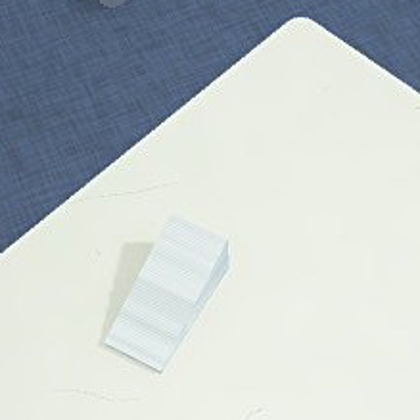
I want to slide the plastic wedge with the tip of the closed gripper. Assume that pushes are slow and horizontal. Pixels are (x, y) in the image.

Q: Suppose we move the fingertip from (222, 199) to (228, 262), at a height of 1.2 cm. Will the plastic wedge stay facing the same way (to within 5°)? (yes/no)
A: no
